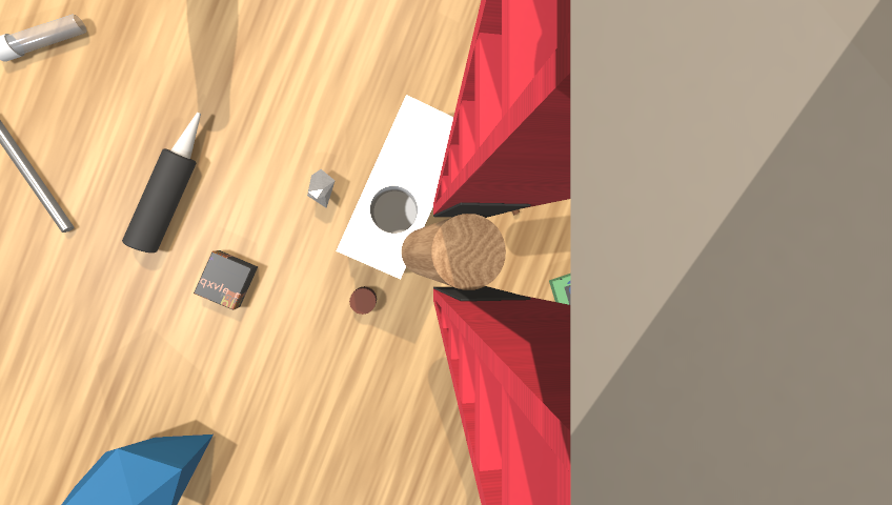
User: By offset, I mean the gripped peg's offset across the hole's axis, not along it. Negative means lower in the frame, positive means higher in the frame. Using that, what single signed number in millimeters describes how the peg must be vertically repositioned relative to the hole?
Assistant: +21.6 mm

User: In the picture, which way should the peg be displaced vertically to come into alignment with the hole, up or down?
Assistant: Up

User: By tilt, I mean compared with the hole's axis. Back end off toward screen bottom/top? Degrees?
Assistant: Toward screen top, 2°

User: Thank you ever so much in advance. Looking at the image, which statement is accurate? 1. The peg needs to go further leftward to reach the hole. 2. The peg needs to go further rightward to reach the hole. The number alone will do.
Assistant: 1

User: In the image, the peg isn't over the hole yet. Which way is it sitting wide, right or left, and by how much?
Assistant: Right, 15.2 mm

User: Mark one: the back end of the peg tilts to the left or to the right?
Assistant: right
